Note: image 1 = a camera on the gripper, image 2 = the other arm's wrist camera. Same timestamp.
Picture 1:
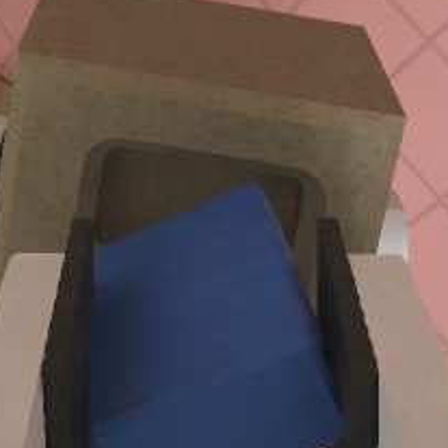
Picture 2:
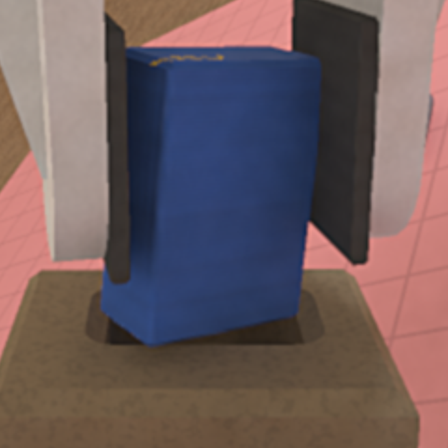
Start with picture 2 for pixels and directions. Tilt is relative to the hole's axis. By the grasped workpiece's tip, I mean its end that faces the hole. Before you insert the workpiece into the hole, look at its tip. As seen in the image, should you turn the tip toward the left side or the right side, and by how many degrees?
The right side, 5 degrees
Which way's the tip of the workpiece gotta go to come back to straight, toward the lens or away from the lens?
Away
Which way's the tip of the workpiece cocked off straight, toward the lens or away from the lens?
Toward
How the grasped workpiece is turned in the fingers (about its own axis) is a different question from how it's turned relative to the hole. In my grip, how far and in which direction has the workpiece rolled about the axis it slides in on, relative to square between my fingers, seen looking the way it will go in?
23° counterclockwise
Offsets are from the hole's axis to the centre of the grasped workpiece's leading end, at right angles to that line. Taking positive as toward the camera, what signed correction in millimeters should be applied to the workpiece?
-3.2 mm
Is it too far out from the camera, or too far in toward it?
Too far in toward the camera, 3.2 mm.
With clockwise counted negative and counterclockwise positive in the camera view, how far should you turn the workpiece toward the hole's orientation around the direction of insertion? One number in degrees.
-34°
